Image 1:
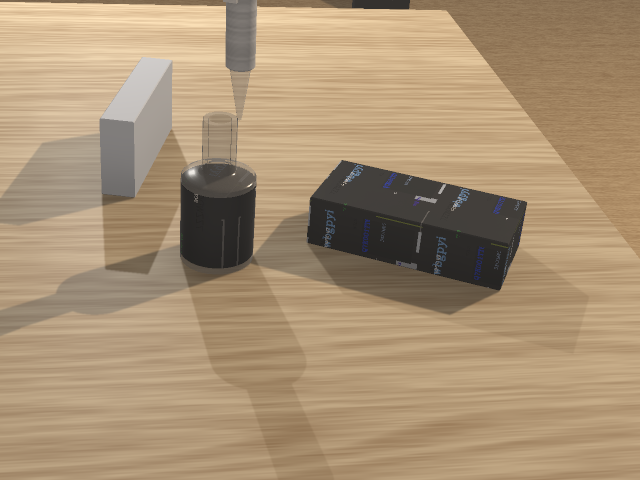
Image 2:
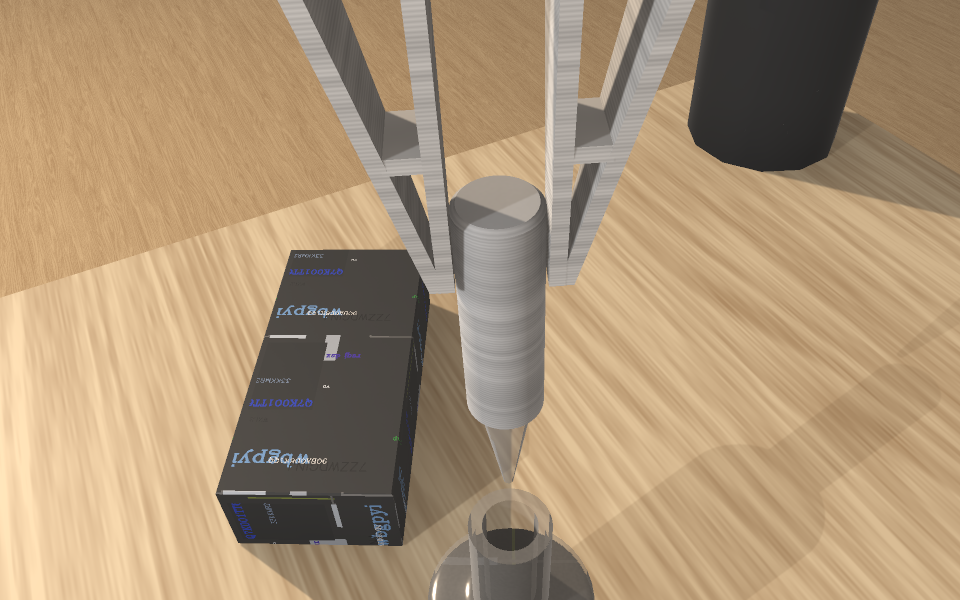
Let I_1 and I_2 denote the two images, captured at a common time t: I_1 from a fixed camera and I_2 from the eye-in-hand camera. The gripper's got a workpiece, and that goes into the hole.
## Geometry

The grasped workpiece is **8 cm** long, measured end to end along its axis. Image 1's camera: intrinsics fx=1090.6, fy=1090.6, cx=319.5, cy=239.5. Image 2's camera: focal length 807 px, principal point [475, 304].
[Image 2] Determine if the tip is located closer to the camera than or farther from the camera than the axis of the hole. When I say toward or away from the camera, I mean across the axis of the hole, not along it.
farther
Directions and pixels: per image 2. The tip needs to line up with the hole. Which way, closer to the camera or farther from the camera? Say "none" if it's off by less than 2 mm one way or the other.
closer
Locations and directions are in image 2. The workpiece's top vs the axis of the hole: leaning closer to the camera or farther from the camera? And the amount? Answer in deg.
1.5° closer
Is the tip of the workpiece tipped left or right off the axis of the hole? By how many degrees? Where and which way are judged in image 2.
0.9° right
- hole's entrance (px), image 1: [220, 118]
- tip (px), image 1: [239, 119]
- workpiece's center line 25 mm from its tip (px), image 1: [240, 74]
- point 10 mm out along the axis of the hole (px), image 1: [220, 101]
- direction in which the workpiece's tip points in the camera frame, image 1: [-0.05, 0.87, 0.48]
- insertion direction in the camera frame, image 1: [-0.07, 0.86, 0.50]
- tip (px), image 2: [508, 479]
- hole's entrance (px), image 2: [510, 525]
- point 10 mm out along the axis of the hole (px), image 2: [510, 500]
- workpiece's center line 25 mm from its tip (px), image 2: [505, 412]
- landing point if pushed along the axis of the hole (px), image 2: [508, 483]
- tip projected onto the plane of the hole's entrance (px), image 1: [239, 122]
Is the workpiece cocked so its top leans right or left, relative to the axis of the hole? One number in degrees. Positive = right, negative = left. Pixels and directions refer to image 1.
-1.0
